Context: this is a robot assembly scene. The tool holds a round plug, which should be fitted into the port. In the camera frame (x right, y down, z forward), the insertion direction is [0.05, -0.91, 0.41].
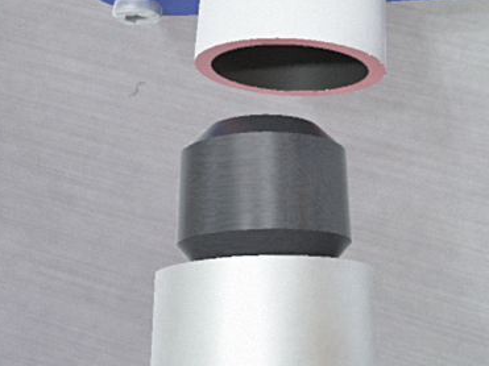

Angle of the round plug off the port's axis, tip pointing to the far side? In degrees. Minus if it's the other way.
+4
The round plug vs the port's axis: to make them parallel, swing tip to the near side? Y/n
yes
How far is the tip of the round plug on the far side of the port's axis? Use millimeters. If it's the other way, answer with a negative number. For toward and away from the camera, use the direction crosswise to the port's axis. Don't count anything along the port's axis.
-2.4
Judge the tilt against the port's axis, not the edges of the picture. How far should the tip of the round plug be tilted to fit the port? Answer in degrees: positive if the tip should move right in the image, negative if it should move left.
+4°
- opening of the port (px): (289, 69)
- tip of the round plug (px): (262, 132)
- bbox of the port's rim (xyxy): [210, 43, 368, 91]
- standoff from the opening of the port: 7.8 mm
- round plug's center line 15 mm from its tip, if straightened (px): (253, 285)
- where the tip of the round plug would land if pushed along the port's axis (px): (267, 61)
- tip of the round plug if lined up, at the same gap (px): (286, 138)
